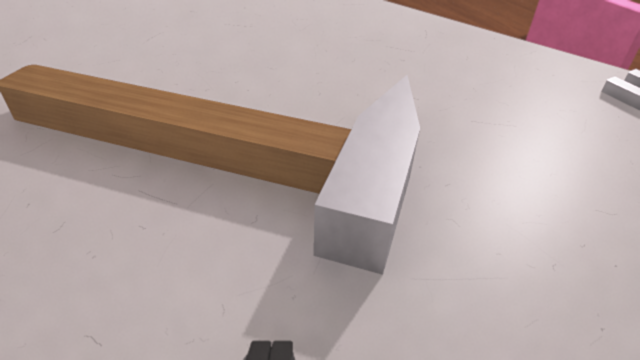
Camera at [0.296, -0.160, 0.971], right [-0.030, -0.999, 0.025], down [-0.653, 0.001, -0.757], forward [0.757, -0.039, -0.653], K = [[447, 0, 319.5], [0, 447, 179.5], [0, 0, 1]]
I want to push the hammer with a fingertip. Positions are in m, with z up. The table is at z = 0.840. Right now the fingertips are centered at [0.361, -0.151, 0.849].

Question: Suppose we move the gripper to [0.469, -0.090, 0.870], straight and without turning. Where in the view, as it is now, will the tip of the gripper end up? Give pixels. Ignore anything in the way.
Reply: [142, 95]

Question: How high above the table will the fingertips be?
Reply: 0.030 m

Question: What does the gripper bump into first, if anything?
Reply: Nothing

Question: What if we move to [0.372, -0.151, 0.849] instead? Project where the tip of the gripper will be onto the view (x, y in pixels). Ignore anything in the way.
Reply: [273, 319]
